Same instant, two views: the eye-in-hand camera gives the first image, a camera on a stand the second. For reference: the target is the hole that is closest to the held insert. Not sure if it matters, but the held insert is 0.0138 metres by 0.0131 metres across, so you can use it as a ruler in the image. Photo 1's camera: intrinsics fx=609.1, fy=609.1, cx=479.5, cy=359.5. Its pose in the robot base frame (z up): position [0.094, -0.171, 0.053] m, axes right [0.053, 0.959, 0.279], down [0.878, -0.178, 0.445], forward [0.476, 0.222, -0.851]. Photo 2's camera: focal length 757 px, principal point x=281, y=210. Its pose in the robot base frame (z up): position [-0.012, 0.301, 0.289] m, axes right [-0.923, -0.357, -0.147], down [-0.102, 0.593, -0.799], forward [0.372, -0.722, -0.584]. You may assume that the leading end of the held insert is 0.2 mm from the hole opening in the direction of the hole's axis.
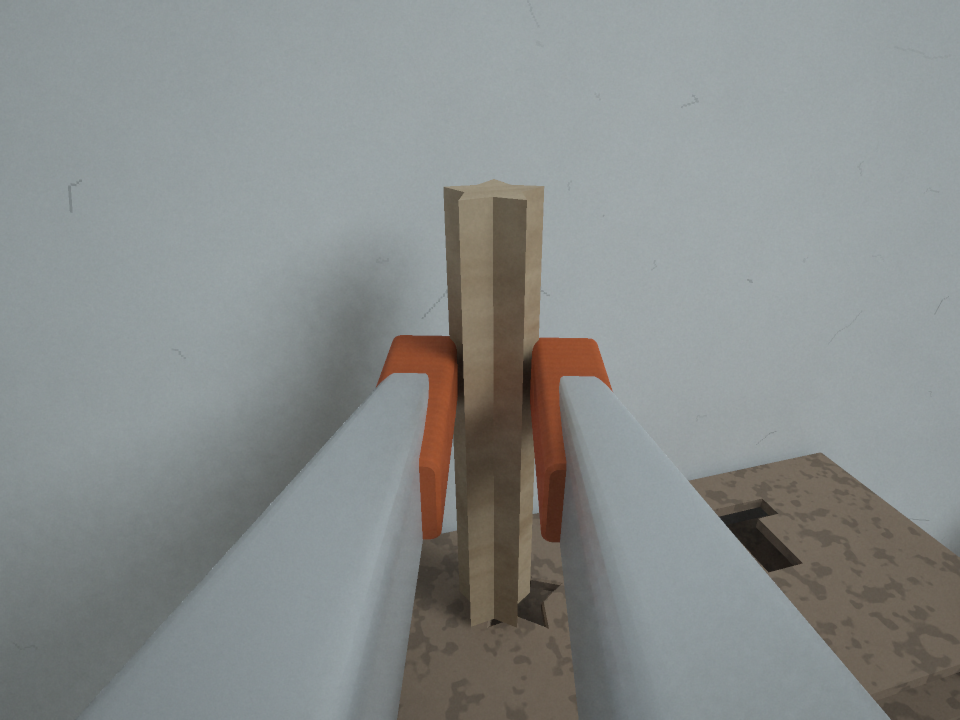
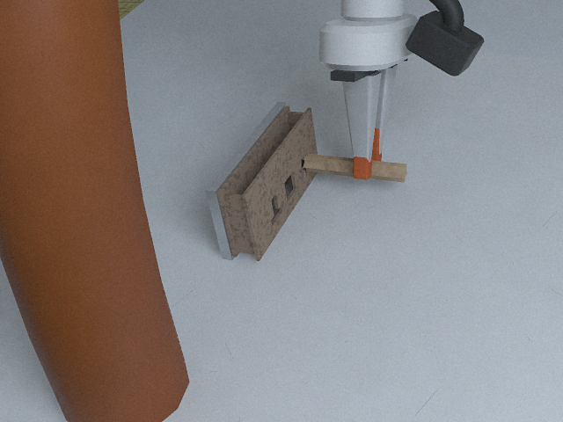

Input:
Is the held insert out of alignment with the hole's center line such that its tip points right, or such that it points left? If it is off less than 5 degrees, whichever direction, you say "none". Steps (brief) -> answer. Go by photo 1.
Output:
Tip at x=494, y=601
50 mm back along its center line: x=493, y=375
If it were straight, that would be at x=494, y=375
The difference has a component of 0.3 px left
At about 6.46 px/mm, that's 0.3 / 6.46 = 0.0 mm
Its back end leans asin(0.0 / 50) = 0° that way
=> none
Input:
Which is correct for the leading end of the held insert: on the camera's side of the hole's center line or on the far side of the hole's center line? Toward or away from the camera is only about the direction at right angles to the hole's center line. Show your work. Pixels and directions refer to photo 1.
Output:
Photo 1: tip at x=494, y=601, hole at x=517, y=594
Photo 2: tip at x=306, y=162, hole at x=304, y=166
Let g be the gap along the axis, d the offset away from photo 1's camera, and s the offset to the right in photo 1
s ≈ -4.4 mm
In photo 1 it looks -1.5 mm out along the axis: 0.66 g + 0.75 d + 0.02 s = -1.5
In photo 2 it looks -3.2 mm across the axis (down is positive): 0.96 d + 0.29 s = -3.2
Solving: g = 0.1 mm, d = -2.0 mm
=> Camera's side
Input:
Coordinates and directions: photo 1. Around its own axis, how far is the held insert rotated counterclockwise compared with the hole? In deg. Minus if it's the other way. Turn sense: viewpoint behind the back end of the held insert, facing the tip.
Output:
0
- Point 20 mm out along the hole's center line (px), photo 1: x=518, y=515
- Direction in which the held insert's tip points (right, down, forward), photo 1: [0.01, 0.88, 0.47]
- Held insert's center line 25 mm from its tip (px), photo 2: x=336, y=165
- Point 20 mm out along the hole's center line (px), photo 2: x=328, y=168
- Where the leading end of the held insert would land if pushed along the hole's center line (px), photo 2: x=306, y=162
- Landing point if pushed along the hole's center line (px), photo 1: x=494, y=601
